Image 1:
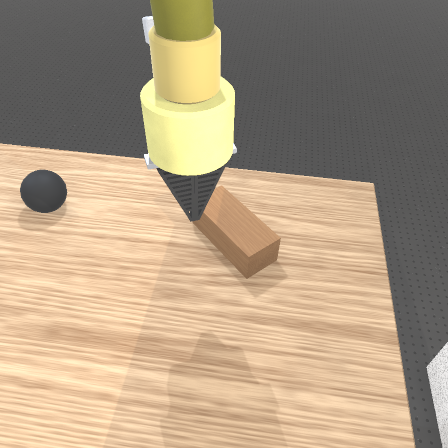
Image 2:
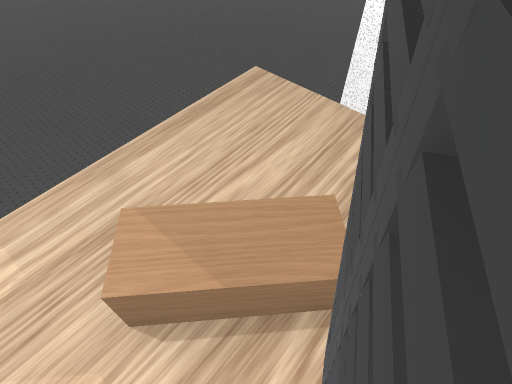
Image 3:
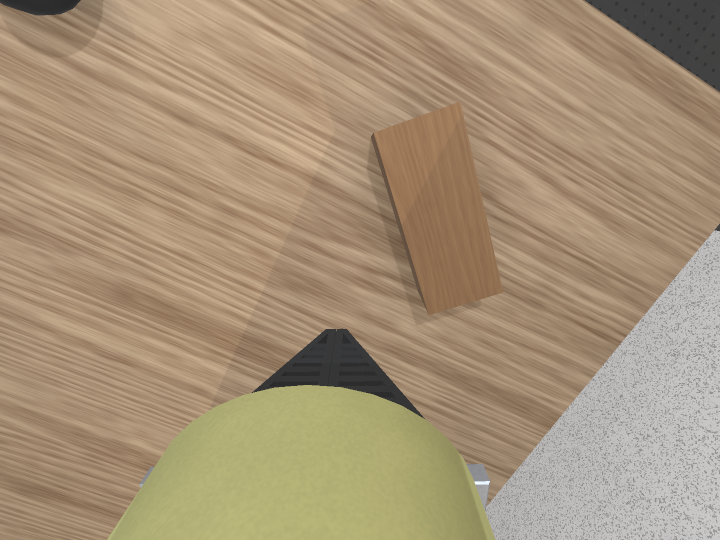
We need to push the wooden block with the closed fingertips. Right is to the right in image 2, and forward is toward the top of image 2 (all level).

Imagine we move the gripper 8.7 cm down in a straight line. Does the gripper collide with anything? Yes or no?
No
